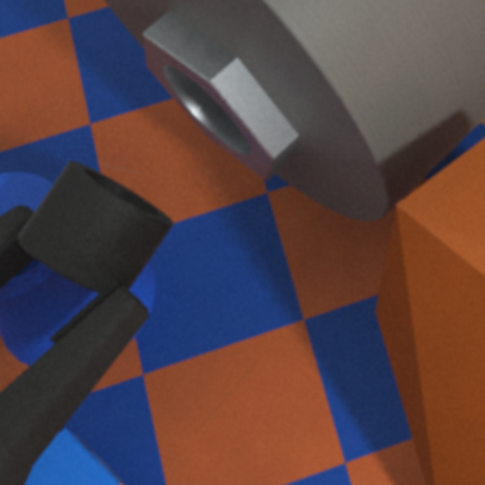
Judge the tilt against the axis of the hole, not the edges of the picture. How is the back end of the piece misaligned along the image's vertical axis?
Tilted down
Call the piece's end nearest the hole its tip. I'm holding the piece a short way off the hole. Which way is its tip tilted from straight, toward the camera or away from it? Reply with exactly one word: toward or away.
toward
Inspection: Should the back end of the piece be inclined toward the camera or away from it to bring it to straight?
The back end should be inclined 14° toward the camera.
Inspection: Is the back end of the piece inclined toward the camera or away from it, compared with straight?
The back end is inclined 14° away from the camera.
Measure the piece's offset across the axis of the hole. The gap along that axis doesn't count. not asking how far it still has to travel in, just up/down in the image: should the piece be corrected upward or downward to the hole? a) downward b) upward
b
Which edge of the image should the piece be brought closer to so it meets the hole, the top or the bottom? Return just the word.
top
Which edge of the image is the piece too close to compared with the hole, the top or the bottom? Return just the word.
bottom
